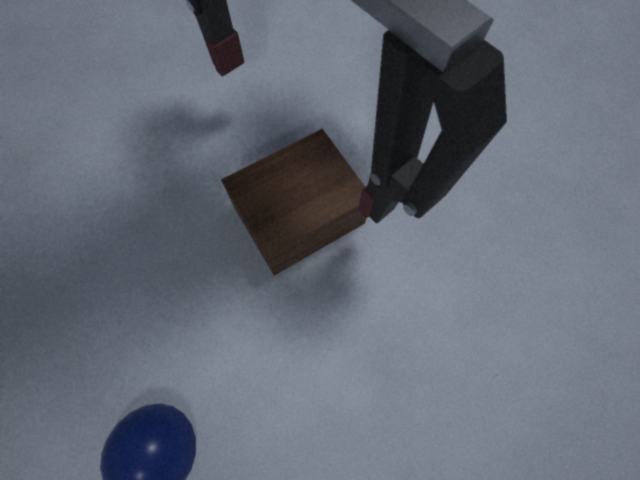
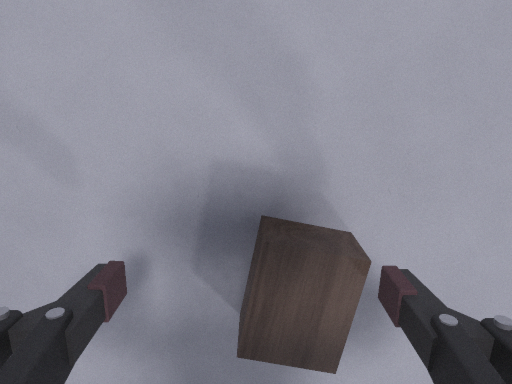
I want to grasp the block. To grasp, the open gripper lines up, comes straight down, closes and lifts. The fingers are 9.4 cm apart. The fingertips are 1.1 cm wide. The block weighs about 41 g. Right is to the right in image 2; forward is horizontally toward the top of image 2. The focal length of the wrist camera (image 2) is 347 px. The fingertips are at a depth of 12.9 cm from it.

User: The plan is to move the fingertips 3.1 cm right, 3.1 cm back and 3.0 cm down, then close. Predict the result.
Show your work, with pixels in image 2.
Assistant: Open fingertips: (220, 304) and (415, 307)
Their height above the table: 0.6 cm
Way in: clear.
The fingers overlap it by 2.4 cm from their tips.
Width at the pads: 4.2 cm
Once gripped, the pads press on it head-on.
Weight: about 41 g
Center of mass: (297, 291), 1.3 cm horizontally from the middle of where it's gripped
The pads can hold that.
Answer: It's held firmly, and lifts cleanly.
